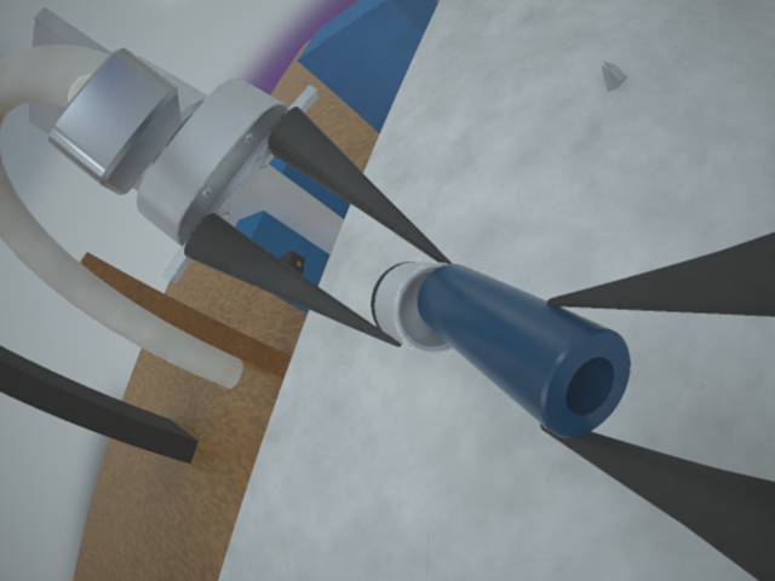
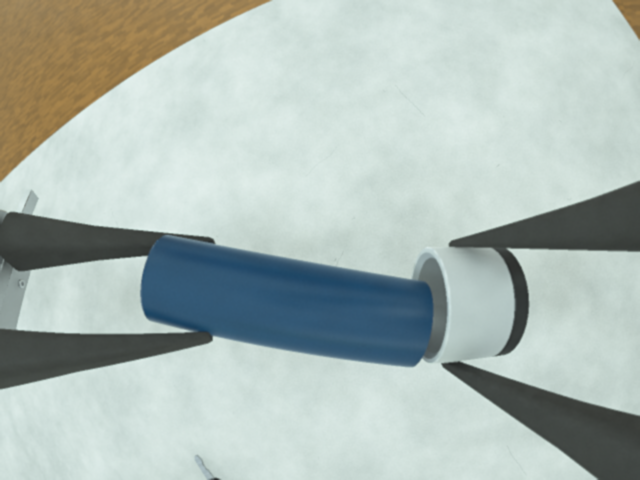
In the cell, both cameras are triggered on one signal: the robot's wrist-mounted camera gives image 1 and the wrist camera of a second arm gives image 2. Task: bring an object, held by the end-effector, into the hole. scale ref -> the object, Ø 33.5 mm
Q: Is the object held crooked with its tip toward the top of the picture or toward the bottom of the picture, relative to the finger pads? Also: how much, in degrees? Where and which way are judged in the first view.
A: up, 13°

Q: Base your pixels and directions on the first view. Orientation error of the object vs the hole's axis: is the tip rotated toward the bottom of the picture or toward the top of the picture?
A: up

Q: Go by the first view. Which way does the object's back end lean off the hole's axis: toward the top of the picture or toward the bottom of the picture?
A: down

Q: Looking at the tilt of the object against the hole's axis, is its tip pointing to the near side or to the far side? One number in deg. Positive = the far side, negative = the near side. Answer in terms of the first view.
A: 4

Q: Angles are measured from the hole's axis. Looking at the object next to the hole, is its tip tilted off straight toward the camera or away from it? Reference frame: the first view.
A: Its tip is tilted off away from the camera.

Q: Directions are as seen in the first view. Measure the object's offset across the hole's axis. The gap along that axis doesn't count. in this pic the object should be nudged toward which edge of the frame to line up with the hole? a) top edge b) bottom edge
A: b

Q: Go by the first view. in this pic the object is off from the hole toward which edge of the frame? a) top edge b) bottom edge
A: a

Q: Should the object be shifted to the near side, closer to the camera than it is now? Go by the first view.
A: Yes
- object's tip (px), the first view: [450, 299]
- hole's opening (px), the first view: [437, 309]
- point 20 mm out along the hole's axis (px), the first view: [459, 315]
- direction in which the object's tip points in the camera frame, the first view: [-0.27, -0.23, 0.94]
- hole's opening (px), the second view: [426, 305]
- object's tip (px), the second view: [415, 324]
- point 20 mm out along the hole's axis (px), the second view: [375, 307]
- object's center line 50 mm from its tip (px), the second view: [284, 303]
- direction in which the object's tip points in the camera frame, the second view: [0.98, 0.18, 0.05]
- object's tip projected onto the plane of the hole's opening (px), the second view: [424, 323]
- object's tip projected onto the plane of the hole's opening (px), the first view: [447, 298]
